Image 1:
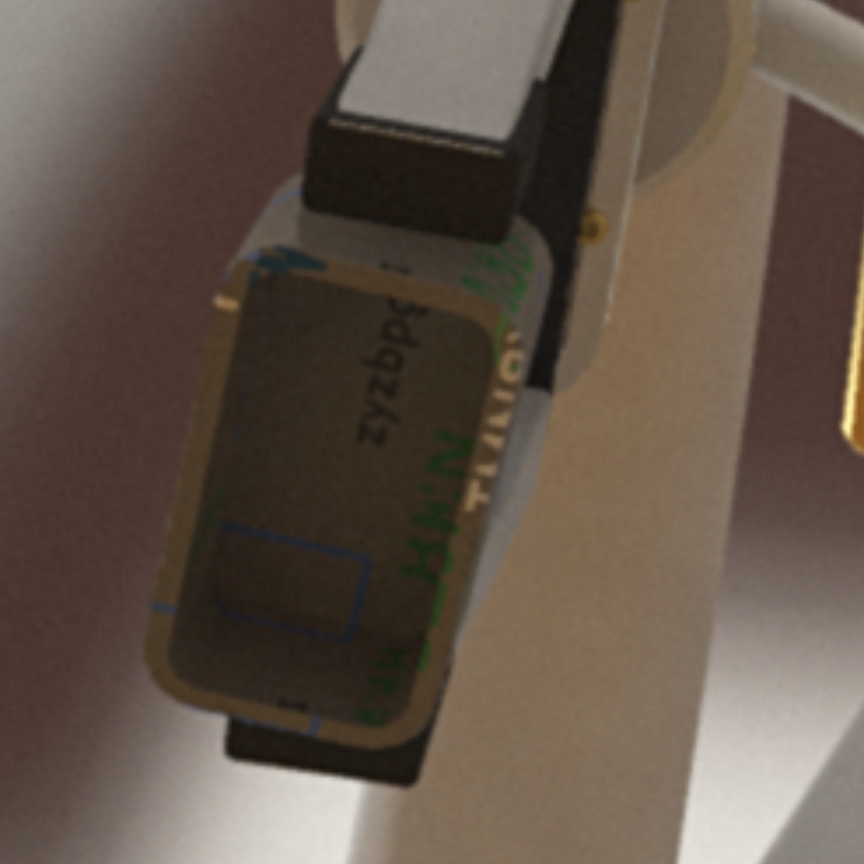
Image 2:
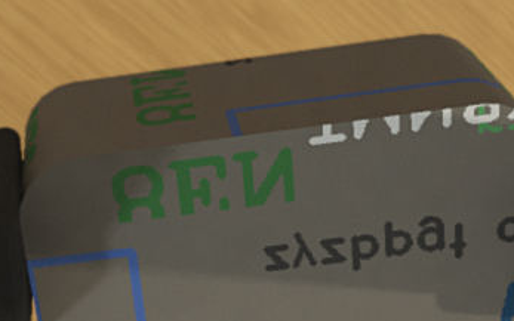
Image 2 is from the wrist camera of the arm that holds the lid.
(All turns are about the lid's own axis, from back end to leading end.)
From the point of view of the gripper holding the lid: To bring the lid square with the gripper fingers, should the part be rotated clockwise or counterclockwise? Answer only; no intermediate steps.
Clockwise
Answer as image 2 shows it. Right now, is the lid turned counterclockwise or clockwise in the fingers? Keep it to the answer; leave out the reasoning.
Counterclockwise
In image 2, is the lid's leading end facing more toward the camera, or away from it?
Away
